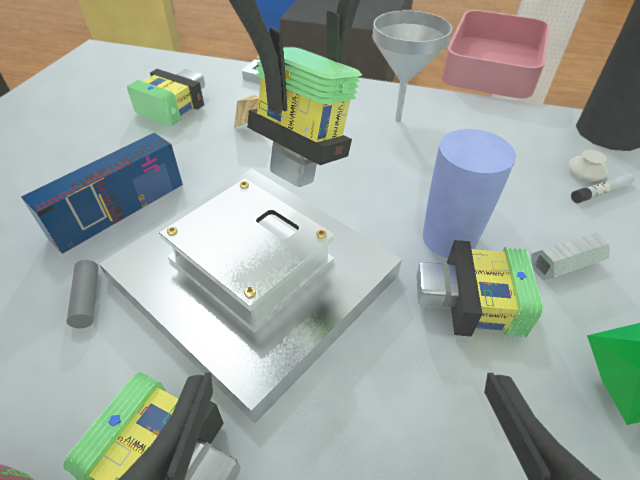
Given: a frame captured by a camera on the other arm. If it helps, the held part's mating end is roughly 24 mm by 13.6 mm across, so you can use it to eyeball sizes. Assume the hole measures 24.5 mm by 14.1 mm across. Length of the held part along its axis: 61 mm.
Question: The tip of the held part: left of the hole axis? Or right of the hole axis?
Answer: Right
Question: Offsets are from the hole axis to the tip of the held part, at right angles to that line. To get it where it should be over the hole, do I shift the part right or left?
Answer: left
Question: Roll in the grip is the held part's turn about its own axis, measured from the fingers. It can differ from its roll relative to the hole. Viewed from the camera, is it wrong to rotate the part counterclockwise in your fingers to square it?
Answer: Yes
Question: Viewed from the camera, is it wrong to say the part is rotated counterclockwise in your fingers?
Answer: No
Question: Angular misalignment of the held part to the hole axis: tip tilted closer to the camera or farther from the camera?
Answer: Closer
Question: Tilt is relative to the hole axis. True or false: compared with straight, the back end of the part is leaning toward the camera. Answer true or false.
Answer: false
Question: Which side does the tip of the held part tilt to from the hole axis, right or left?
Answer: Left
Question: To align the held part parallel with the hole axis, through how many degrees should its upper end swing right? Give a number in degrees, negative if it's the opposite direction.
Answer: -11
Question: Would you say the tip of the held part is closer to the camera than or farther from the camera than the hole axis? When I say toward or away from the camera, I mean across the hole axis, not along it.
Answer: Farther
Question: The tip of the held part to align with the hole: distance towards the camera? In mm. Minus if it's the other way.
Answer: +9.6
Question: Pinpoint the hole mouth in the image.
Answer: (277, 223)
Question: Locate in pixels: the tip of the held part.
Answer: (291, 176)
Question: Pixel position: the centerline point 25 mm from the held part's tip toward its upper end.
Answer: (298, 132)
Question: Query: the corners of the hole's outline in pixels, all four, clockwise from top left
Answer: (253, 220), (271, 207), (301, 227), (283, 241)
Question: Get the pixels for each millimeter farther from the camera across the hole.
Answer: 1.2
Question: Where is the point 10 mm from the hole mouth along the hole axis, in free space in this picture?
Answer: (276, 211)
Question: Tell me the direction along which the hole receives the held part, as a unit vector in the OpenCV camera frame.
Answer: [-0.01, 0.68, 0.73]
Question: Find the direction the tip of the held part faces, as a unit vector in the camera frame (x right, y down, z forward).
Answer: [-0.18, 0.82, 0.54]
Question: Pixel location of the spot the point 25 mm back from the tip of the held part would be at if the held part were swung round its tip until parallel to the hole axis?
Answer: (289, 137)
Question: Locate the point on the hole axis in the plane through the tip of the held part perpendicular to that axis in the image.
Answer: (274, 188)
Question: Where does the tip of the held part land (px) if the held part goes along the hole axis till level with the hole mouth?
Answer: (293, 211)
